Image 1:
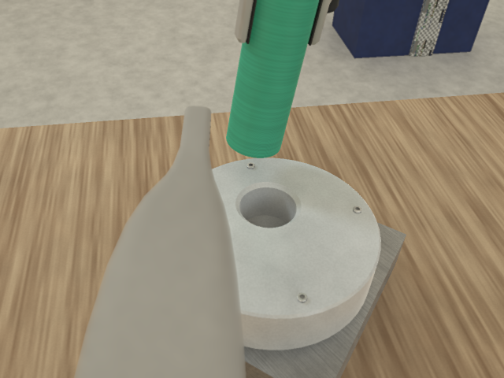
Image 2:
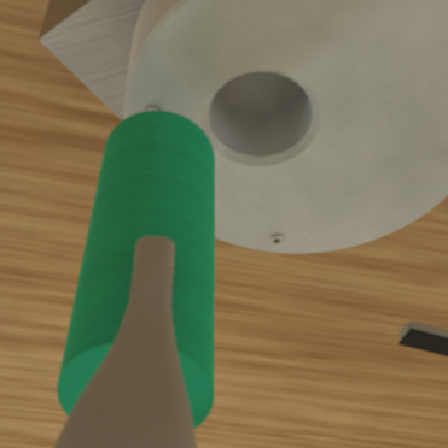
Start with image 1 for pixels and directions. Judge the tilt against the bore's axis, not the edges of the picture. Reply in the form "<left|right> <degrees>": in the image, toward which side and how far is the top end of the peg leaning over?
right 8

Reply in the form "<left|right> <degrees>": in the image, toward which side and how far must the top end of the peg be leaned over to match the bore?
left 8

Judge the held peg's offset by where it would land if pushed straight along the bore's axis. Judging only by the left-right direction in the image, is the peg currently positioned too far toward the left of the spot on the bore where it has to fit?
Yes

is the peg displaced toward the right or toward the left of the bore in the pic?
toward the left

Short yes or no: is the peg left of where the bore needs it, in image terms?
Yes

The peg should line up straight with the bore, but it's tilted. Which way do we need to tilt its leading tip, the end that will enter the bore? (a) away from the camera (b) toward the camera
a

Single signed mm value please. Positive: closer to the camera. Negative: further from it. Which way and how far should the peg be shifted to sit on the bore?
24
